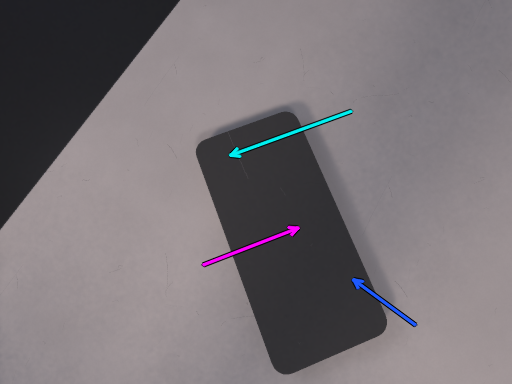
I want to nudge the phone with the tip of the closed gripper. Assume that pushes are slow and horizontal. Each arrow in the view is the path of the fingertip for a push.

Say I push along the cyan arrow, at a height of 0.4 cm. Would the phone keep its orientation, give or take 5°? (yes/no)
no
